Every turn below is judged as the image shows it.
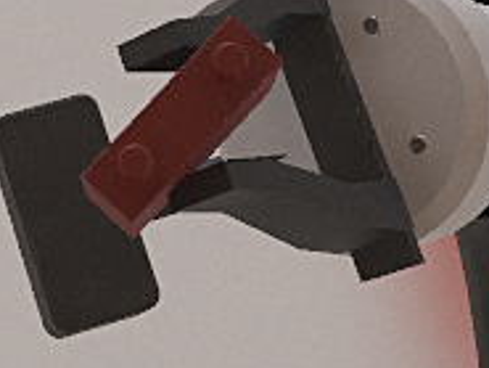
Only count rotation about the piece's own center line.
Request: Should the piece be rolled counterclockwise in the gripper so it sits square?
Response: No

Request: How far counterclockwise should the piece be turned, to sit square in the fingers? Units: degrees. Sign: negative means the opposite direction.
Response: -29
